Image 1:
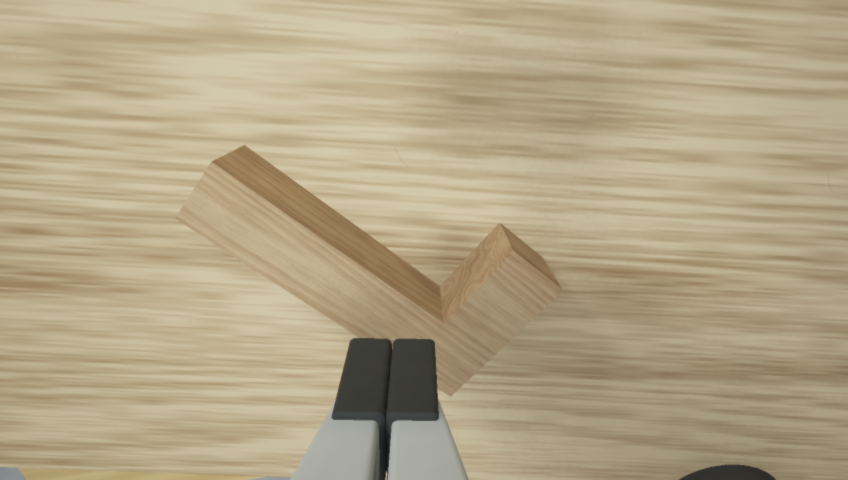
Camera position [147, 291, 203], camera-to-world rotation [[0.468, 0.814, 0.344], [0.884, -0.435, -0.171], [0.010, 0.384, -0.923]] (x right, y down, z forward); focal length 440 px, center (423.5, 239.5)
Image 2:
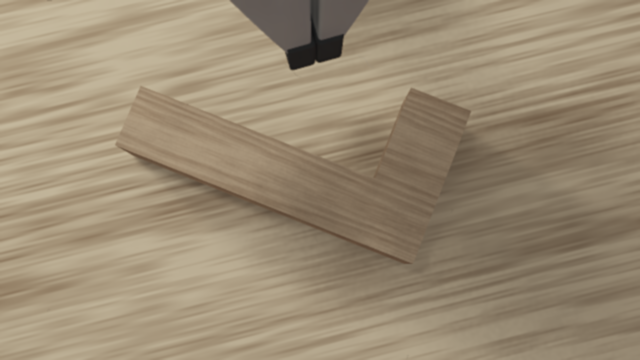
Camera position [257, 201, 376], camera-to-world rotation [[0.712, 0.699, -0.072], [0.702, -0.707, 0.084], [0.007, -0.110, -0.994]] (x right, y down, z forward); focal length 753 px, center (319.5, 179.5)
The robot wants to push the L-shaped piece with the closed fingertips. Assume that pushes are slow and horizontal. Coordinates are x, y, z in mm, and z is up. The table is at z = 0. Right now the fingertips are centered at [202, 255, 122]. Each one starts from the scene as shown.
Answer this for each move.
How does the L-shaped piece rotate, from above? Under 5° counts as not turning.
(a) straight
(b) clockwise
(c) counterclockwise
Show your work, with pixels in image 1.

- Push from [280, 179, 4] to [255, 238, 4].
Center of mass: [385, 278]
Path: [354, 382] to [427, 305]
Looking along the push, its line passes 30 mm right of the center of mass.
Pushing on the right turns it counterclockwise.
Answer: c

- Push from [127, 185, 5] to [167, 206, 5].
Center of mass: [385, 278]
Path: [185, 133] to [277, 190]
Looking along the push, its line passes 4 mm left of the center of mass.
That leaves almost no lever to turn it.
Answer: a

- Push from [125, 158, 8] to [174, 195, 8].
Center of mass: [385, 278]
Path: [130, 159] to [264, 215]
Looking along the push, its line passes 1 mm left of the center of mass.
That leaves almost no lever to turn it.
Answer: a

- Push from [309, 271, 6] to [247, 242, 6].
Center of mass: [385, 278]
Path: [527, 358] to [426, 293]
The line of the push goes through the center of mass.
That leaves almost no lever to turn it.
Answer: a

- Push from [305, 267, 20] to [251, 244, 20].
Center of mass: [385, 278]
Path: [521, 371] to [435, 311]
Looking along the push, its line passes 2 mm right of the center of mass.
That leaves almost no lever to turn it.
Answer: a
